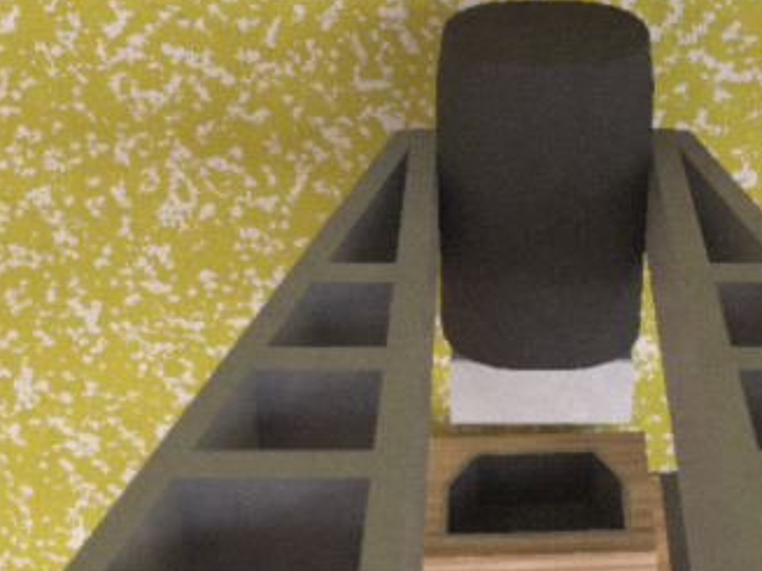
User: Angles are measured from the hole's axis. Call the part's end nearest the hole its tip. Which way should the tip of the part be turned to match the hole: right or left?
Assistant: Right
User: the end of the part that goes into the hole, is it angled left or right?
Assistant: left
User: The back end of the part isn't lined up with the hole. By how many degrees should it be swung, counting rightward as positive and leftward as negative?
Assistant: -3°
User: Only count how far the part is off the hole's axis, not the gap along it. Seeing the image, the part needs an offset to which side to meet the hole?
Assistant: The left
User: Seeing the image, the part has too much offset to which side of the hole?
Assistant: The right
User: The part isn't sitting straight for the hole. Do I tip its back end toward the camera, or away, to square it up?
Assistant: Toward
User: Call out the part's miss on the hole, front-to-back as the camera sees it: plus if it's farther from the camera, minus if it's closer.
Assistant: +1.7 mm
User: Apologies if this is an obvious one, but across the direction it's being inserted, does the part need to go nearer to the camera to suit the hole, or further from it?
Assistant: nearer
